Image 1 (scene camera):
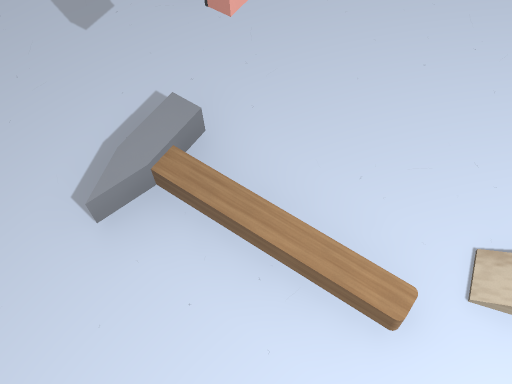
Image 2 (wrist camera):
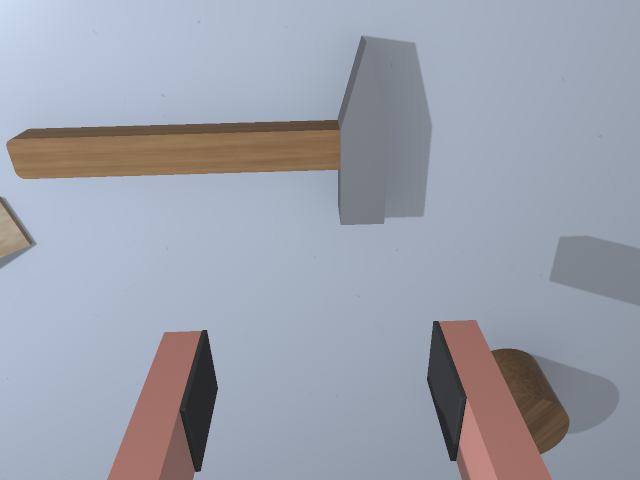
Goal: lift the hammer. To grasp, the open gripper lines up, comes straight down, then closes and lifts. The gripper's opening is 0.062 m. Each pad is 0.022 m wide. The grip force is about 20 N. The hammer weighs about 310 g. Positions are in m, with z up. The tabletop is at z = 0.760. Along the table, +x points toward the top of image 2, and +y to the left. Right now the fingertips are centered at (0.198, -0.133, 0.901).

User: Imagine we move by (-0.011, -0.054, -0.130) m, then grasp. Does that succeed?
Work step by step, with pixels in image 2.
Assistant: Open fingertips: (357, 200) and (473, 196)
Their height above the table: 0.011 m
Way in: a finger hits the hammer at (357, 224).
Answer: No

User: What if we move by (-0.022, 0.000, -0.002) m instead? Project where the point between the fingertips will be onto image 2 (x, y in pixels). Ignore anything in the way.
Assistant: (321, 403)

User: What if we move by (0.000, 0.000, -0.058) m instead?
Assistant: (317, 251)

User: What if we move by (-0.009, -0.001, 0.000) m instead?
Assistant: (324, 377)

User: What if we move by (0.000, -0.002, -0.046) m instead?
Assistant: (323, 267)

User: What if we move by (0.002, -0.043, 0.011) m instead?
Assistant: (483, 377)

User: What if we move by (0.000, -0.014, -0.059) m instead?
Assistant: (352, 249)

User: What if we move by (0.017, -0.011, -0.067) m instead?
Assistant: (346, 202)
